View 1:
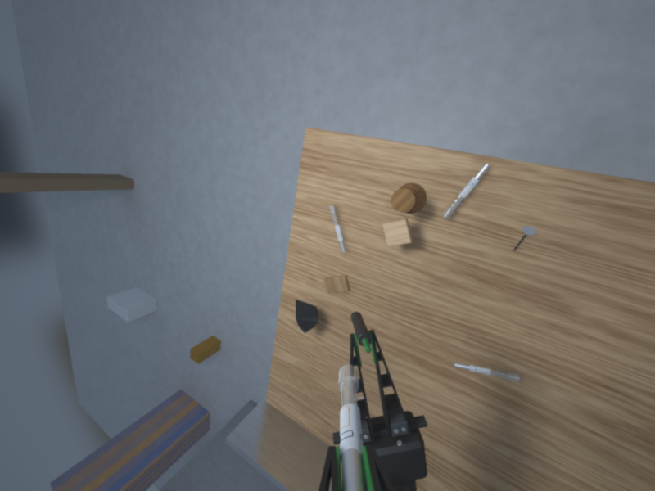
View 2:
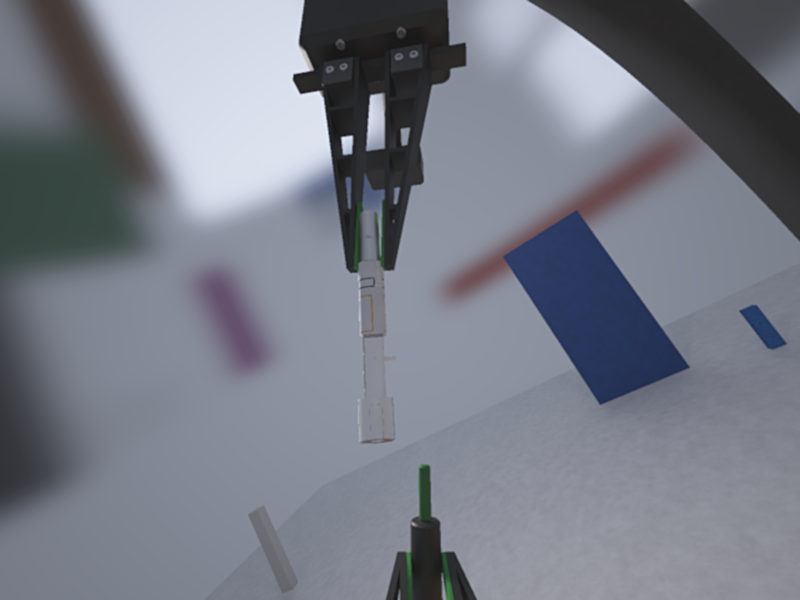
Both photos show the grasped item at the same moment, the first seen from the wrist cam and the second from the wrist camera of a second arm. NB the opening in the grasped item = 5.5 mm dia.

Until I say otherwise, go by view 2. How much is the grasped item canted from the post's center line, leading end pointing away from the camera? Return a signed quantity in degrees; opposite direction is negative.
-0.8

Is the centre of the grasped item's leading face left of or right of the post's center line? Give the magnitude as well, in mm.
19.4 mm left

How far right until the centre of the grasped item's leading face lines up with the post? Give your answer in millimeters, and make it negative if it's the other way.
19.4

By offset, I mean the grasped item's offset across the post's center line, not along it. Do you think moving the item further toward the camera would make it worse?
Yes
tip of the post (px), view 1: (368, 350)
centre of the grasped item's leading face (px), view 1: (348, 373)
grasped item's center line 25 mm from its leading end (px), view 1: (349, 392)
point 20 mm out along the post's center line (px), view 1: (372, 362)
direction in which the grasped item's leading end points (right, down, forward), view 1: [0.06, -0.04, 1.00]
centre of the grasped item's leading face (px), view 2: (377, 441)
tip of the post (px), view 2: (424, 464)
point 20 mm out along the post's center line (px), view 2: (423, 414)
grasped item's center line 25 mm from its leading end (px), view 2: (375, 377)
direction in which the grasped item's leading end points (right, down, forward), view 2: [0.06, 0.96, -0.29]
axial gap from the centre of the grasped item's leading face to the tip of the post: 10.6 mm
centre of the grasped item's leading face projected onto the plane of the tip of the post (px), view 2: (376, 470)
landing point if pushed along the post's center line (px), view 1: (347, 366)

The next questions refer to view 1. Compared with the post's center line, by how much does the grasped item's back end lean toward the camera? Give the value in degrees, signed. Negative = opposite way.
1.0
